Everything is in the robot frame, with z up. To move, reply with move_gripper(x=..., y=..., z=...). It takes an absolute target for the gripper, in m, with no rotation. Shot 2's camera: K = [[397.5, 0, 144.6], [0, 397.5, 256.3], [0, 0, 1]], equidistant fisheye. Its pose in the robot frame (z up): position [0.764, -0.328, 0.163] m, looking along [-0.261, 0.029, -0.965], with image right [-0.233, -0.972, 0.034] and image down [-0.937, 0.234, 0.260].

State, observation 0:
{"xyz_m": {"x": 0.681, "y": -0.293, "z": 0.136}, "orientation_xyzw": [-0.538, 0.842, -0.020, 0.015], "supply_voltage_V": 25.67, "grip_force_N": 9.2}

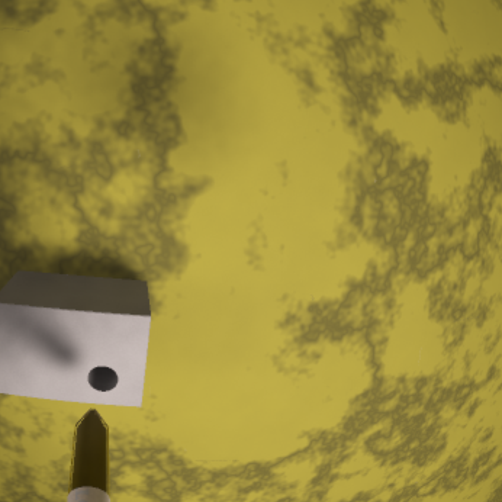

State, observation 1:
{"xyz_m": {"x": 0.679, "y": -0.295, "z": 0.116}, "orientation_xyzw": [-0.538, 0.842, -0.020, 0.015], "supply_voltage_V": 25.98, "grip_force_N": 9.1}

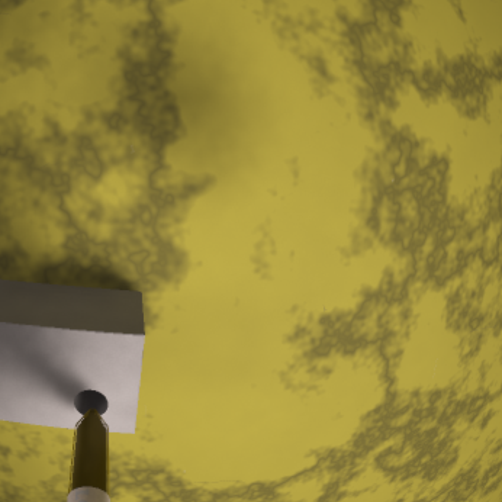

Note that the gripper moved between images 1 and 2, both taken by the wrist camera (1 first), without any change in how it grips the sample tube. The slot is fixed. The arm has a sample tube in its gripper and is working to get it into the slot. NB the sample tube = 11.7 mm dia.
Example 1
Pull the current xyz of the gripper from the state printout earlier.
{"x": 0.679, "y": -0.295, "z": 0.116}

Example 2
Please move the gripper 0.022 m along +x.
move_gripper(x=0.701, y=-0.295, z=0.116)

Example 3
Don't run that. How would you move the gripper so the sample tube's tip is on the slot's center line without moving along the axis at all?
move_gripper(x=0.680, y=-0.294, z=0.116)
